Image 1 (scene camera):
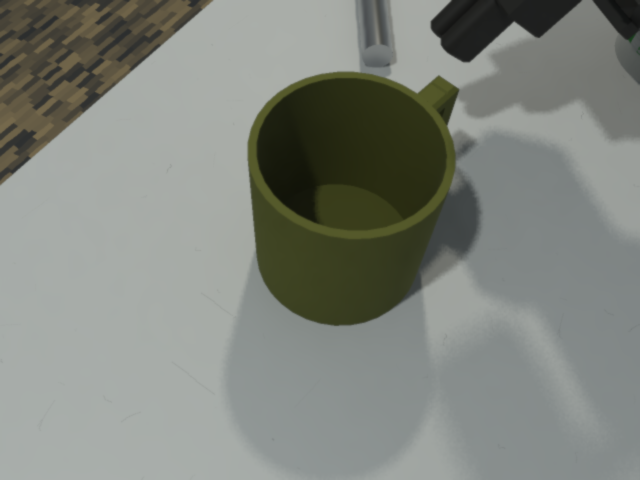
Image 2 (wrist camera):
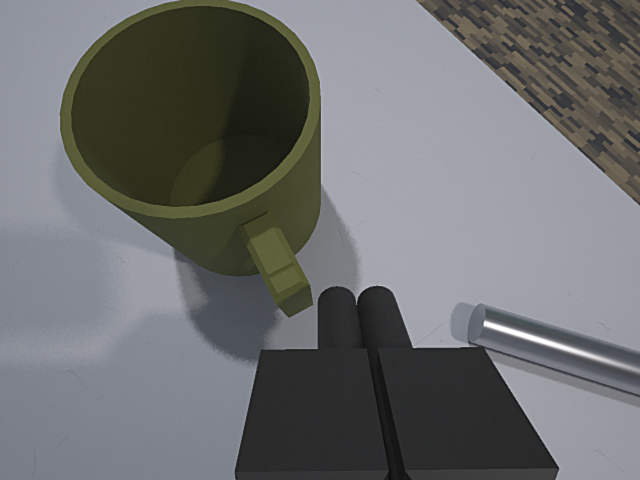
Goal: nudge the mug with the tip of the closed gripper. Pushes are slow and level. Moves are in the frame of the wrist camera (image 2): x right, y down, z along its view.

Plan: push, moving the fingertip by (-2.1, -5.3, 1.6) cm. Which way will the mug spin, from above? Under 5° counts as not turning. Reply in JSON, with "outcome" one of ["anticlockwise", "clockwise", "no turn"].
{"outcome": "anticlockwise"}

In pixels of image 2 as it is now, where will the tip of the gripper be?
(287, 146)

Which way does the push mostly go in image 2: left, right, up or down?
up

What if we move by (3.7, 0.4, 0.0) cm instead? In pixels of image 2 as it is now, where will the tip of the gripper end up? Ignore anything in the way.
(484, 329)
